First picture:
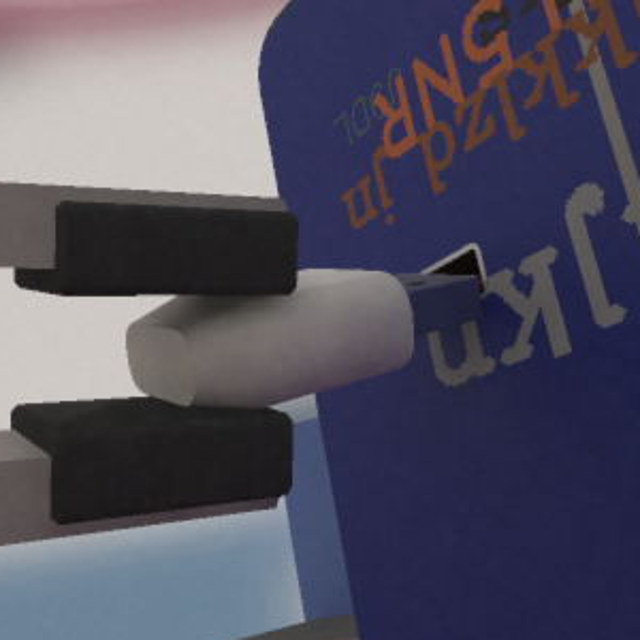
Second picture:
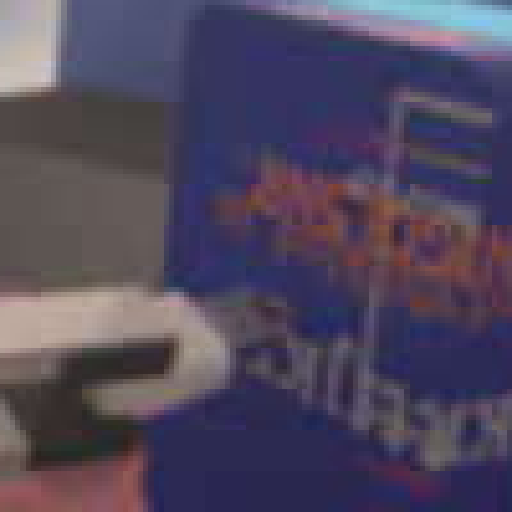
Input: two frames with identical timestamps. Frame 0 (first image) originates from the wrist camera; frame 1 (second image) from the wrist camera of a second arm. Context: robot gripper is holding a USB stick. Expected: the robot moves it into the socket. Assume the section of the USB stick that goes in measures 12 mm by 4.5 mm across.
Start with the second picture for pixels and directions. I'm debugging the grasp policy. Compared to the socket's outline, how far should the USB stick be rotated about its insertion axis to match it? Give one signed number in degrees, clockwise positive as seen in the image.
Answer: -22.0°

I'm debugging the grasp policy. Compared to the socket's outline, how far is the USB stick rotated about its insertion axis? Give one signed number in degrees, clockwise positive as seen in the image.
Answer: 22.0°

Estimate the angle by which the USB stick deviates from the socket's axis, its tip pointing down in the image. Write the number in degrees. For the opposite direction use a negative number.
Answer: -9.8

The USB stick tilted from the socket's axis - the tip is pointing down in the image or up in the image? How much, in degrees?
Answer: up, 9.8°

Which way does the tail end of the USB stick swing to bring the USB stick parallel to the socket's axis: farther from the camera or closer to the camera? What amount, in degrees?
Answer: closer, 3.8°
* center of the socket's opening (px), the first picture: (443, 288)
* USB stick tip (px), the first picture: (440, 294)
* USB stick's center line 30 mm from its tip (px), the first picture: (200, 352)
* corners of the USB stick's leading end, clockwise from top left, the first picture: (401, 272), (479, 275), (484, 318), (405, 311)
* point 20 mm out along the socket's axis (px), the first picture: (285, 288)
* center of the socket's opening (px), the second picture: (261, 313)
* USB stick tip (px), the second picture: (258, 319)
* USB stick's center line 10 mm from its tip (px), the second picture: (209, 335)
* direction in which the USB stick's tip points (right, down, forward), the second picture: [0.81, -0.19, 0.55]
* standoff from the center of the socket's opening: 0.9 mm
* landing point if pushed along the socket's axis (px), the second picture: (262, 318)
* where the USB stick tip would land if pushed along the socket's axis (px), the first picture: (446, 294)
